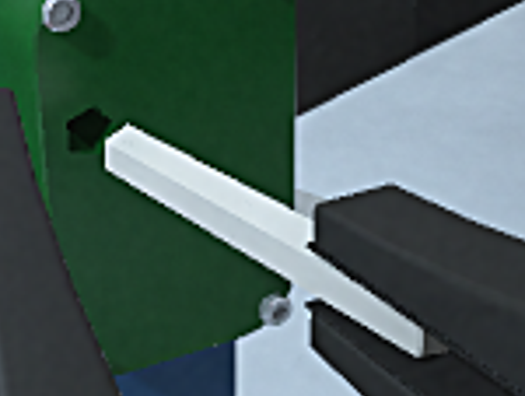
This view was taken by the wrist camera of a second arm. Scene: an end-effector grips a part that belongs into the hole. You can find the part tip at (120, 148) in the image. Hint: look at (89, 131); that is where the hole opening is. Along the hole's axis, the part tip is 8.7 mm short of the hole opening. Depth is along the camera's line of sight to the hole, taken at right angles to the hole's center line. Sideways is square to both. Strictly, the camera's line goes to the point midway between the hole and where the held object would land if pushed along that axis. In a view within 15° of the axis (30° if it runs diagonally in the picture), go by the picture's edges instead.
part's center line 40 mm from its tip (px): (327, 264)
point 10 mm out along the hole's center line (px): (118, 154)
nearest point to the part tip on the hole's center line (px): (114, 151)
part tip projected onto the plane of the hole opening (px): (95, 128)
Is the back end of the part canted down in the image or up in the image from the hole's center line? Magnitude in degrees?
up, 6°
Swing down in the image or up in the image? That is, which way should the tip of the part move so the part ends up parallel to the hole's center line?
up
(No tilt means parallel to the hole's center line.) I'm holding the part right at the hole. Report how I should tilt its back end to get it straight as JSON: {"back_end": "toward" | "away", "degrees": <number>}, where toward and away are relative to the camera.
{"back_end": "toward", "degrees": 7}
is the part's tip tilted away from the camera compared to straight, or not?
no
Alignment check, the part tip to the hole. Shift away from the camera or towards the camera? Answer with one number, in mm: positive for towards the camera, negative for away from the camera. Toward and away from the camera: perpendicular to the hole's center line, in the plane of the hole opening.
+0.6
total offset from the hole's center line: 1.2 mm
